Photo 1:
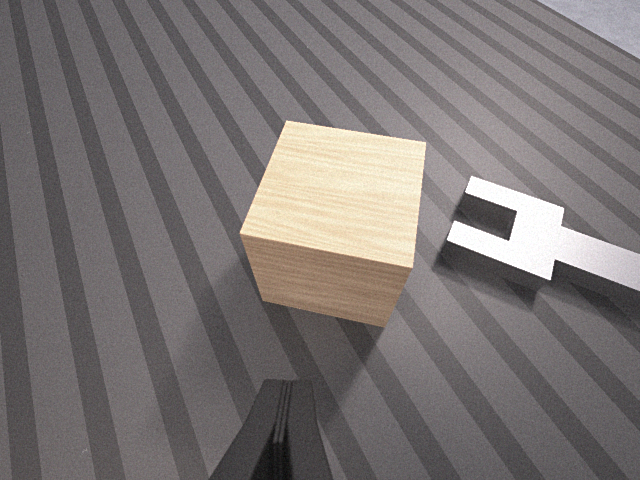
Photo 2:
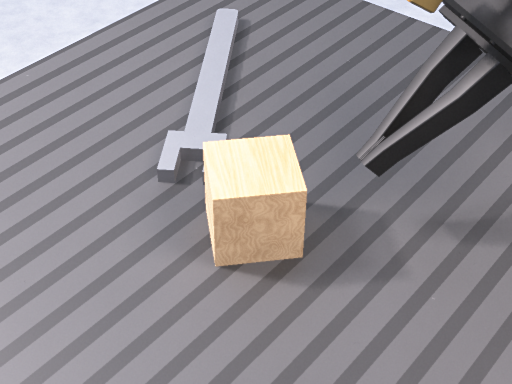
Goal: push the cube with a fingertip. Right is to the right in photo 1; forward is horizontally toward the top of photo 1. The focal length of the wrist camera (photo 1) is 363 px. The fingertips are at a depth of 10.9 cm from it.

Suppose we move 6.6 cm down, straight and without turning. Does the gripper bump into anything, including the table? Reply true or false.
true

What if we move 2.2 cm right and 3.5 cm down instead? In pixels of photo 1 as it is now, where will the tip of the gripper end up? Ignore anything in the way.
(353, 420)

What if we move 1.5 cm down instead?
(291, 413)
